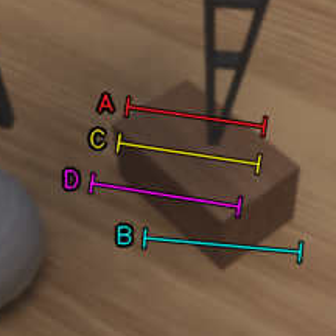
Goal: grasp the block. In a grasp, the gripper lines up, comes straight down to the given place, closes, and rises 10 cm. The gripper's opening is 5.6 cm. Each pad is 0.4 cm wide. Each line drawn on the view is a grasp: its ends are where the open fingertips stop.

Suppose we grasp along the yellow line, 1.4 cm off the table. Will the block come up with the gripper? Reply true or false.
false
